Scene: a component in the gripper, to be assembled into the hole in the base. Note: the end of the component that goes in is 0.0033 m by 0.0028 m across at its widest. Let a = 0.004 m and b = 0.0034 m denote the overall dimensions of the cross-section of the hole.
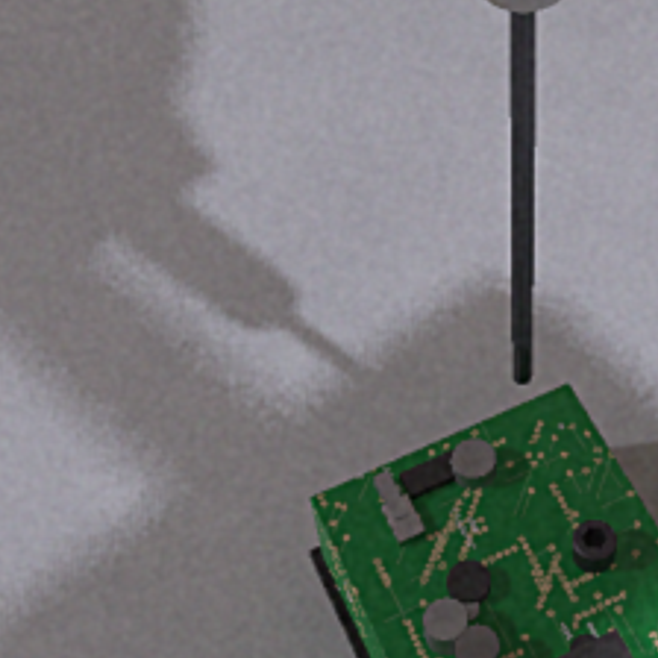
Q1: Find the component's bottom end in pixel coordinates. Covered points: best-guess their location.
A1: (522,377)
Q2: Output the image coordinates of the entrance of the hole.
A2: (594,537)
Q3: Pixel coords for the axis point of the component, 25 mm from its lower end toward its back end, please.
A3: (522,281)
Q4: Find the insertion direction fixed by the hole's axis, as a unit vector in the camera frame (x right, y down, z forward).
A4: [0.00, 0.66, 0.75]
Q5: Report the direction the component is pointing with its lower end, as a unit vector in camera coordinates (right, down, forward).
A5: [-0.02, 0.67, 0.74]
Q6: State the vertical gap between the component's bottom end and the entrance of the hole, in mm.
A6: 7.5 mm
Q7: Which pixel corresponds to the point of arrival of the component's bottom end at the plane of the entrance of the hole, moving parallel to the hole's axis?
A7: (523,403)
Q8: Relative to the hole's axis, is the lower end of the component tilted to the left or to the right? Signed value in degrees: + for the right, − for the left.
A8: -1
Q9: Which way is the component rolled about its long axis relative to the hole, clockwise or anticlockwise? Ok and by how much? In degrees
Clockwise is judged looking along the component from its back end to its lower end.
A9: Unclear from this view: probably between 4 degrees clockwise and 31 degrees anticlockwise. I'd look again from closer, or from another side.
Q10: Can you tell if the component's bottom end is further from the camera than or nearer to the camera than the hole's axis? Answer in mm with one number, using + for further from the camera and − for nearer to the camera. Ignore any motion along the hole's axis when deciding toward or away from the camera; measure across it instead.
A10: 23.6
